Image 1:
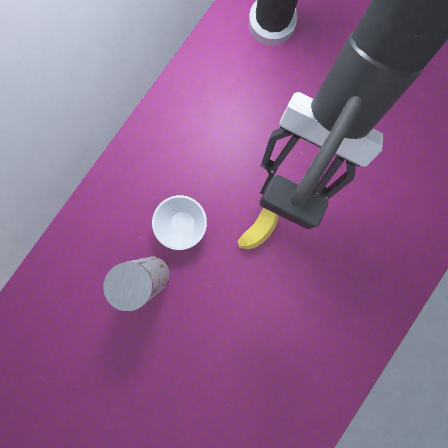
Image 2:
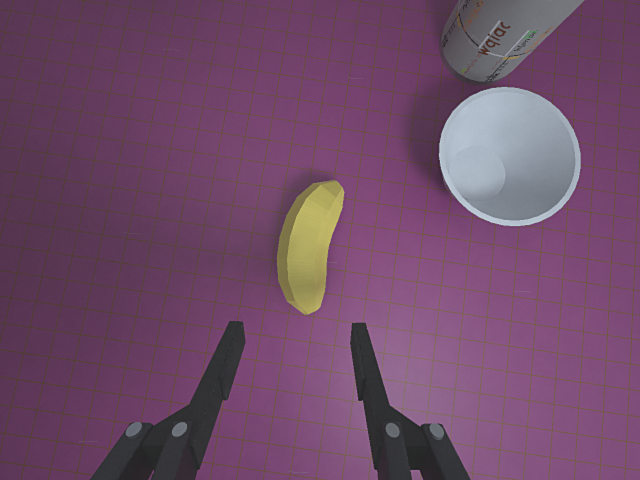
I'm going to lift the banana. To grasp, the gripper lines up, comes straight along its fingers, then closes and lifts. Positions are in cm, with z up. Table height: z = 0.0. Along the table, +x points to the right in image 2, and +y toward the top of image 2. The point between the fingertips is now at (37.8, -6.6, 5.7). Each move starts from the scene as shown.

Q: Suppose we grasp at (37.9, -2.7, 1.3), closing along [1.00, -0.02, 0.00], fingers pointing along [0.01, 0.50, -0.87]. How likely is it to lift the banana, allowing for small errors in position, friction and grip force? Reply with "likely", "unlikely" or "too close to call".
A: likely

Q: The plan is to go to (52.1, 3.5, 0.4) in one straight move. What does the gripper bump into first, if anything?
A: The bowl

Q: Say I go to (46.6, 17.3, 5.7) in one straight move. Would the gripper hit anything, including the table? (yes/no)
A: yes

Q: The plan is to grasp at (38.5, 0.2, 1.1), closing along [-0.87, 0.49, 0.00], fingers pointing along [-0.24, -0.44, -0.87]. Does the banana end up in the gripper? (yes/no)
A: yes

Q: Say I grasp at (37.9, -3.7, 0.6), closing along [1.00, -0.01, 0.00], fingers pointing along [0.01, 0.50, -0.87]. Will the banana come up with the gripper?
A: Yes

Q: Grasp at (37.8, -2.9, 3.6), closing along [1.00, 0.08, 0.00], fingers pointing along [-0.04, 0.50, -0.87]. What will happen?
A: The fingers miss it, and close on air.
